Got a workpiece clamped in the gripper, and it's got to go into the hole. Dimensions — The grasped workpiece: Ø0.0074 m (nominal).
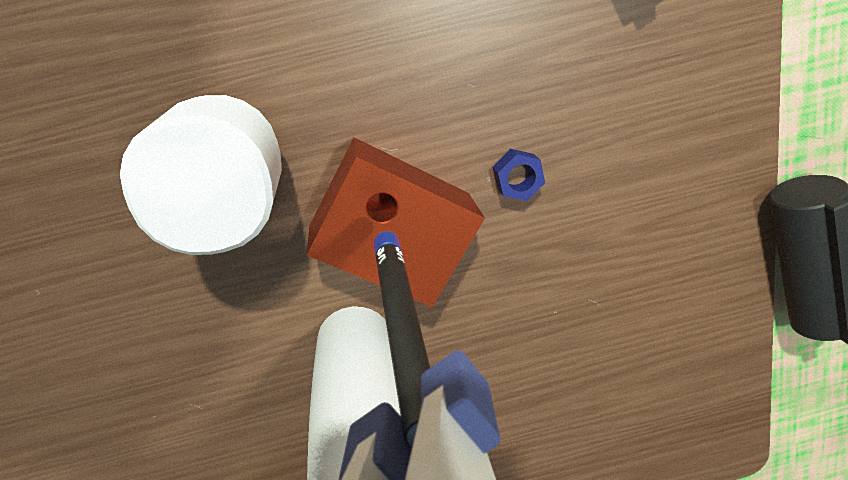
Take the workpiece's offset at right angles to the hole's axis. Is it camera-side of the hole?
No.
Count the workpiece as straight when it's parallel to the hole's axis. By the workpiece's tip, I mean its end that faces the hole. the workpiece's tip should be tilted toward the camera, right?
no
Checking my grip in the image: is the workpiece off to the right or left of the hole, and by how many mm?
Left, 1.0 mm
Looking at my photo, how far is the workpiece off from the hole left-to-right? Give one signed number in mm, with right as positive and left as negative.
-1.0 mm
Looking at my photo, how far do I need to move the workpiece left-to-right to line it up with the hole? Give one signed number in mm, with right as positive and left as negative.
+1.0 mm
